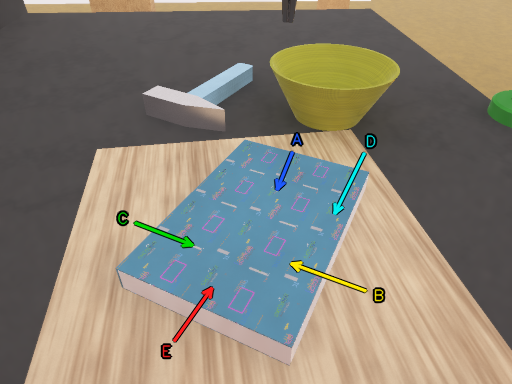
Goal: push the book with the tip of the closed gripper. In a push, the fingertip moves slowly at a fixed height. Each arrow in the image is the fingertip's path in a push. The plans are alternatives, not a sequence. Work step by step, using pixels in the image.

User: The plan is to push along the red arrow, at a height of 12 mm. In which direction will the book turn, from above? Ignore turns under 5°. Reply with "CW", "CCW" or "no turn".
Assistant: Center of mass: (261, 222)
Path: (174, 340) to (211, 288)
Looking along the push, its line passes 2 mm left of the center of mass.
That leaves almost no lever to turn it.
Answer: no turn

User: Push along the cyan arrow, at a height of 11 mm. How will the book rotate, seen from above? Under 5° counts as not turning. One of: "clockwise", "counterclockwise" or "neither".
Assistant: Center of mass: (261, 222)
Path: (364, 153) to (335, 212)
Looking along the push, its line passes 55 mm left of the center of mass.
Pushing on the left turns it clockwise.
Answer: clockwise

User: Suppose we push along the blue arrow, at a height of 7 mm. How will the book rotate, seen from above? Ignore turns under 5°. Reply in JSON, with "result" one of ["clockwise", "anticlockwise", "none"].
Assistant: Center of mass: (261, 222)
Path: (292, 152) to (277, 188)
Looking along the push, its line passes 1 mm left of the center of mass.
That leaves almost no lever to turn it.
Answer: {"result": "none"}
